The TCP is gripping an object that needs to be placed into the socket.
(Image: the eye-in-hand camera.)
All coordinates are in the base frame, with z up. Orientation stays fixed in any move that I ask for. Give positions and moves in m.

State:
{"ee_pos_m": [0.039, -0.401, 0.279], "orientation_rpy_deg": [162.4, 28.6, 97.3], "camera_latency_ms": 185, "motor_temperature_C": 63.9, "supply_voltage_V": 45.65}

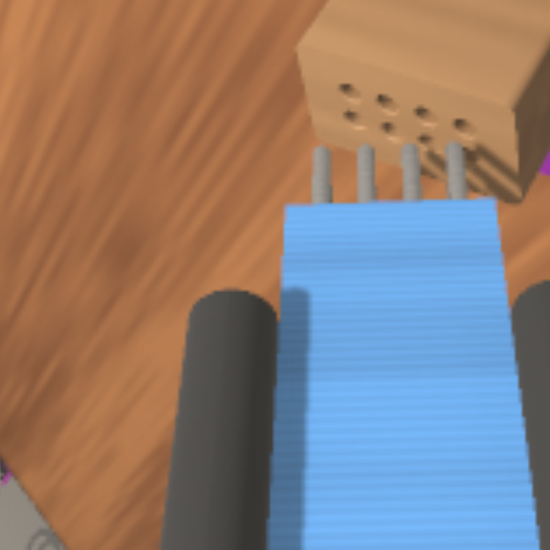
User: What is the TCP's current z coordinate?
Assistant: 0.279 m
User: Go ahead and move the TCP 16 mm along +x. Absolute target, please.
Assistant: [0.055, -0.401, 0.279]
